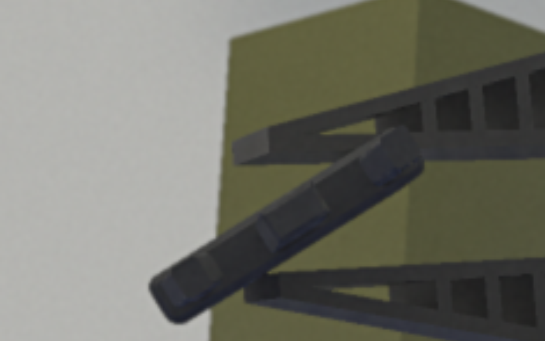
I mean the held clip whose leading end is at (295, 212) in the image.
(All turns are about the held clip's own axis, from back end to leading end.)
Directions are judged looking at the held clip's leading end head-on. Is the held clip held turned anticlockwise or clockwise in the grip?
Anticlockwise
